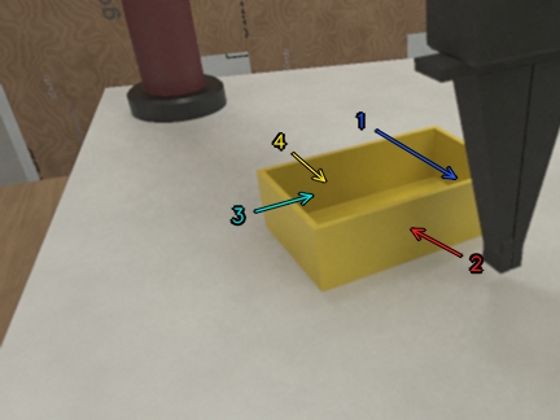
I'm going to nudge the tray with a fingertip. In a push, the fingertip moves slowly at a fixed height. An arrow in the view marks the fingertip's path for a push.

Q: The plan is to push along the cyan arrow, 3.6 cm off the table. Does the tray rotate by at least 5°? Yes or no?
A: No
